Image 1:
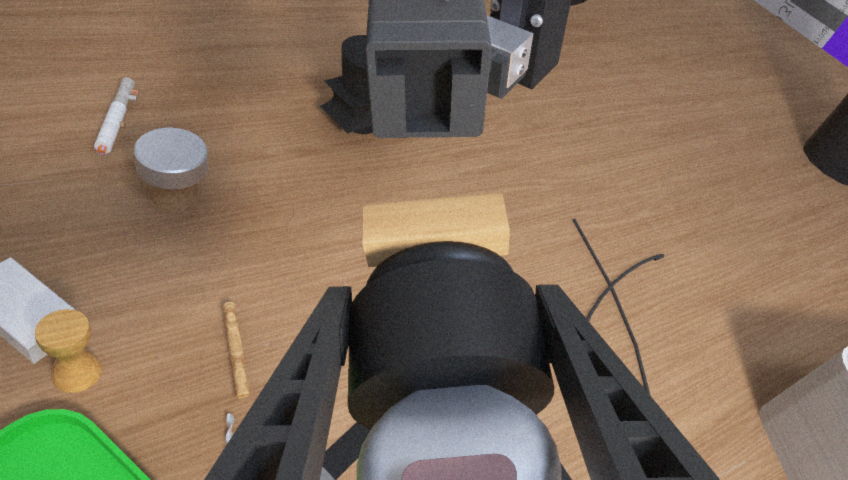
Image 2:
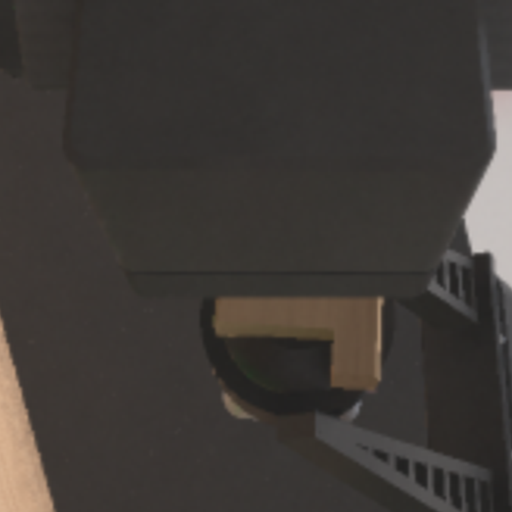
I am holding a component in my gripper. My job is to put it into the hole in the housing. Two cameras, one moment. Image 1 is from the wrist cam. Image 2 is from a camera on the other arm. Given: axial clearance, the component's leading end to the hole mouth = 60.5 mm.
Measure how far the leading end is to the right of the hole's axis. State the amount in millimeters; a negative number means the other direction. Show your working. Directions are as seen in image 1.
Leading end at (436, 238), hole at (428, 93)
Gap along the axis ≈ 60.5 mm
Pushed straight in, it lands at (429, 84)
Its miss has a component of 1.7 px to the right
Scale that way ≈ 3.24 px/mm
Offset = 1.7 / 3.24 = 0.5 mm
Answer: 0.5

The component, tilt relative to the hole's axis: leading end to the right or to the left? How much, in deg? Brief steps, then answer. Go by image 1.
Leading end at (436, 238)
50 mm back along its center line: (455, 443)
If it were straight, that would be at (444, 443)
The difference has a component of 10.7 px to the right
At about 5.23 px/mm, that's 10.7 / 5.23 = 2.0 mm
Its tail end leans asin(2.0 / 50) = 2° that way, so its leading end points to the left
Answer: left, 2°

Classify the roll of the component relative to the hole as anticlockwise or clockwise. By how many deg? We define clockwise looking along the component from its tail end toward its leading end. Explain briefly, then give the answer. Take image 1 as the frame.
Across its leading end, its midline runs from (375, 244) to (496, 233)
Matched to the hole, that would run from (375, 241) to (496, 236)
So it's rolled about 4° anticlockwise
Answer: anticlockwise, 4°

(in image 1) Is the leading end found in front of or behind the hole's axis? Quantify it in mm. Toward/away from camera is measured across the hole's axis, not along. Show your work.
Image 1: leading end at (436, 238), hole at (428, 93)
Image 2: leading end at (299, 290), hole at (280, 160)
Let g be the gap along the axis, d the offset away from image 1's camera, and s the offset to the right in image 1
s ≈ 0.5 mm
In image 1 it looks 34.4 mm out along the axis: 0.61 g + 0.79 d = 34.4
In image 2 it looks 3.6 mm across the axis (right is positive): -1.0 d + 0.04 s = 3.6
Solving: g = 61.0 mm, d = -3.6 mm
Answer: in front, 3.6 mm
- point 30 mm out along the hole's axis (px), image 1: (430, 161)
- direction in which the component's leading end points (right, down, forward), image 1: [-0.07, -0.78, 0.62]
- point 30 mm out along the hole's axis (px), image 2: (280, 238)
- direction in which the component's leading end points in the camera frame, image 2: [0.02, -0.37, -0.93]
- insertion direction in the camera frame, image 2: [0.02, -0.41, -0.91]
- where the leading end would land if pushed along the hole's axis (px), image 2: (308, 157)

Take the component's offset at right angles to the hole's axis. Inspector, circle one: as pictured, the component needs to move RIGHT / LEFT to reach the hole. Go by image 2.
Left
